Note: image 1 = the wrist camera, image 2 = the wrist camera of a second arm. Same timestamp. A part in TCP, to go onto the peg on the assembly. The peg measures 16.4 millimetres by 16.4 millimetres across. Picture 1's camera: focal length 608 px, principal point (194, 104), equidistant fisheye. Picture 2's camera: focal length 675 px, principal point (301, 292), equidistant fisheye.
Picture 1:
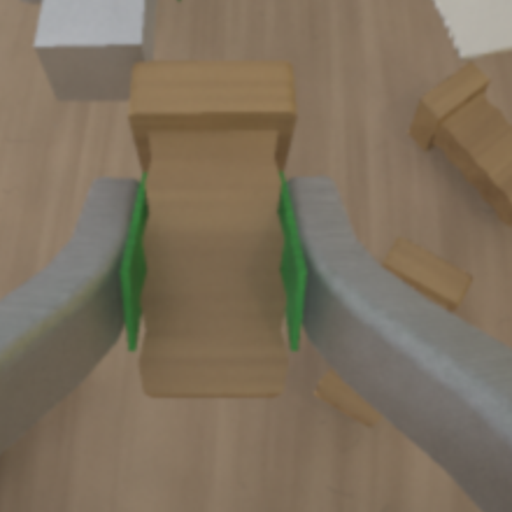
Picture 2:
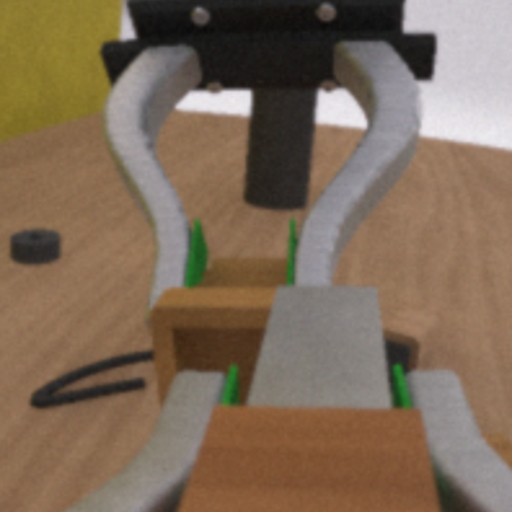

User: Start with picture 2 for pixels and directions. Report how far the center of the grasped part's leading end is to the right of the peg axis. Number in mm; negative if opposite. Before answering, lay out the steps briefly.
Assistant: Leading end at (222, 371), peg at (327, 331)
Gap along the axis ≈ 0.2 mm
Pushed straight on, it lands at (222, 371)
Its miss has a component of 93.7 px to the left
Scale that way ≈ 5.76 px/mm
Offset = 93.7 / 5.76 = 16.3 mm
Answer: -16.3

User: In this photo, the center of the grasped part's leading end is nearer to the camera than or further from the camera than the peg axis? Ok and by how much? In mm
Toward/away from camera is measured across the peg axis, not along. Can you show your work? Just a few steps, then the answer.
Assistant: Picture 2: leading end at (222, 371), peg at (327, 331)
Picture 1: leading end at (212, 100), peg at (95, 75)
Let g be the gap along the axis, d the offset away from picture 2's camera, and s the offset to the right in picture 2
s ≈ -16.3 mm
In picture 2 it looks -8.3 mm out along the axis: 0.41 g - 0.9 d - 0.16 s = -8.3
In picture 1 it looks 2.1 mm out along the axis: 0.85 g + 0.48 d + 0.23 s = 2.1
Solving: g = 0.0 mm, d = 12.1 mm
Answer: further, 12.1 mm

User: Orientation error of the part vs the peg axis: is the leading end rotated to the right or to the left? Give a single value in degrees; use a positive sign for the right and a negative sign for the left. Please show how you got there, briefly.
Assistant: Leading end at (222, 371)
30 mm back along its center line: (245, 308)
If it were straight, that would be at (245, 308)
The difference has a component of 0.0 px to the left
At about 4.57 px/mm, that's 0.0 / 4.57 = 0.0 mm
Its back end leans asin(0.0 / 30) = 0° that way
Answer: 0

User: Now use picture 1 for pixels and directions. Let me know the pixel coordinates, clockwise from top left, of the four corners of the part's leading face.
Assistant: (130, 60), (294, 58), (279, 134), (146, 135)

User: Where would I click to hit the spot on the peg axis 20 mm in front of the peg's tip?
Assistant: (83, 192)

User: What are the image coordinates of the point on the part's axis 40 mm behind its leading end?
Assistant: (213, 342)

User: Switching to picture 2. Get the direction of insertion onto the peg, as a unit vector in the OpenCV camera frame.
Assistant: [-0.06, 0.35, -0.93]

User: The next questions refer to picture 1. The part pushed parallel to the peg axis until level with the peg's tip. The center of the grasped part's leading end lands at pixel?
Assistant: (212, 100)

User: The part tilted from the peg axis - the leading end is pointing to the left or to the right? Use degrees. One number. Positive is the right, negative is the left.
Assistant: 0
